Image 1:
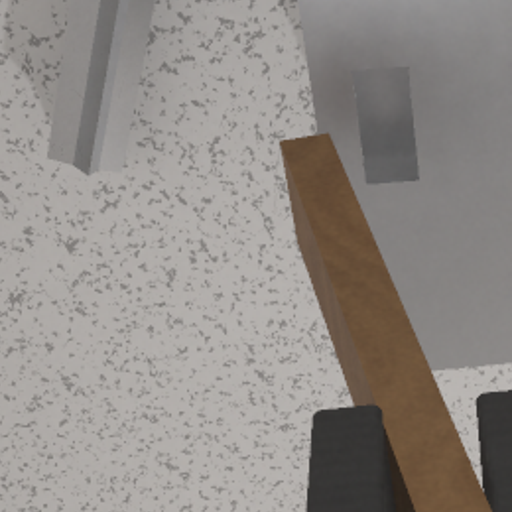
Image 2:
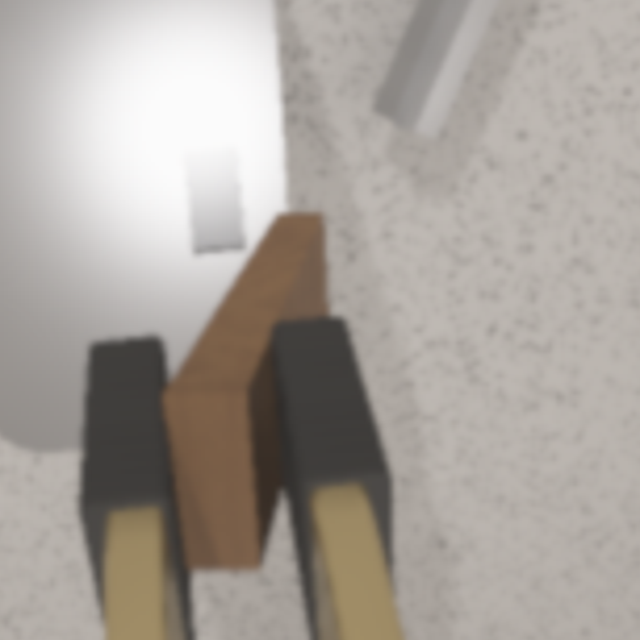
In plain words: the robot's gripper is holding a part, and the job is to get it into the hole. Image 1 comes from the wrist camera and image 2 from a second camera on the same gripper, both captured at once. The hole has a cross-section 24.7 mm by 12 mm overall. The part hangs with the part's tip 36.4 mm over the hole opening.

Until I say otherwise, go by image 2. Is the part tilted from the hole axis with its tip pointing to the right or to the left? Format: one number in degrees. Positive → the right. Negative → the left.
10

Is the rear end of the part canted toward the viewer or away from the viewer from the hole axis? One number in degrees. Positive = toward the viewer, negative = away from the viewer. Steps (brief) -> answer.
Tip at (303, 268)
50 mm back along its center line: (269, 348)
If it were straight, that would be at (340, 413)
The difference has a component of 68.7 px toward the viewer
At about 5.58 px/mm, that's 68.7 / 5.58 = 12.3 mm
Its rear end leans asin(12.3 / 50) = 14° that way, so its tip points away from the viewer
So: 14
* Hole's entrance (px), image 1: (386, 127)
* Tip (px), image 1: (312, 189)
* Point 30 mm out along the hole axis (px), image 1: (390, 171)
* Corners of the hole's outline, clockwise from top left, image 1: (351, 70), (408, 66), (419, 180), (366, 184)
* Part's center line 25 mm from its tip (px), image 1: (341, 264)
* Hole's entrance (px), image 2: (214, 201)
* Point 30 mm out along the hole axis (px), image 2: (222, 262)
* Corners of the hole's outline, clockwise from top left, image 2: (181, 150), (238, 145), (247, 250), (192, 255)
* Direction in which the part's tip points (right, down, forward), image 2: [0.07, -0.35, 0.93]
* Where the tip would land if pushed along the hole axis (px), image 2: (284, 193)
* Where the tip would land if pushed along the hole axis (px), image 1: (317, 133)

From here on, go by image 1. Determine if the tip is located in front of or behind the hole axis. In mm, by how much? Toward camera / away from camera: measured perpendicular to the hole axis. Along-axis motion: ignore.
2.2 mm behind
